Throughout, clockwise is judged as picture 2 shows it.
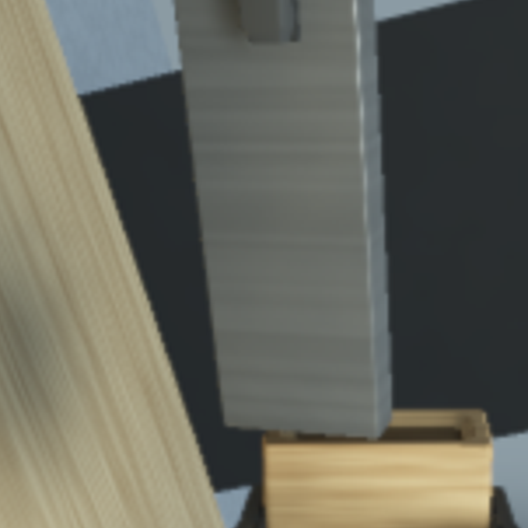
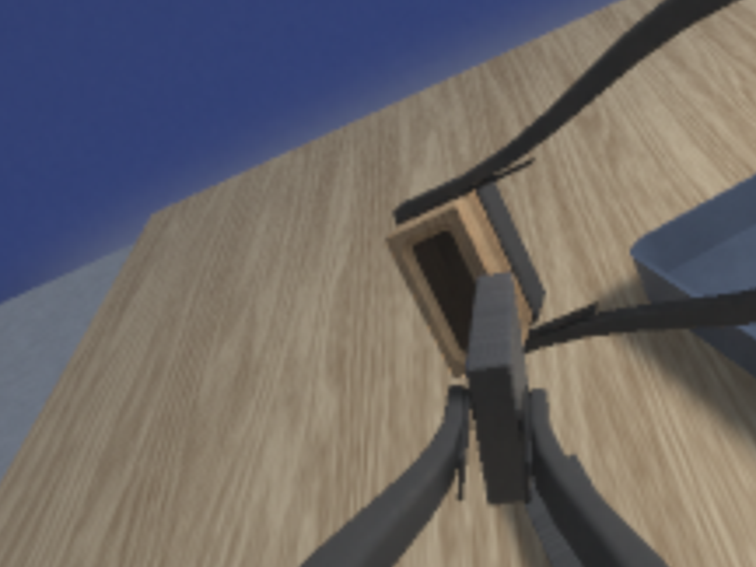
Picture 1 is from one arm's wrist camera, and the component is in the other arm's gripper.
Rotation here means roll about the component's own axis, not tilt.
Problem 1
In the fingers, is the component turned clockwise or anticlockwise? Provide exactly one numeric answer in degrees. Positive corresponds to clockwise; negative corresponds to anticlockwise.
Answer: -11

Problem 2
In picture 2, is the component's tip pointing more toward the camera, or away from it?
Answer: away
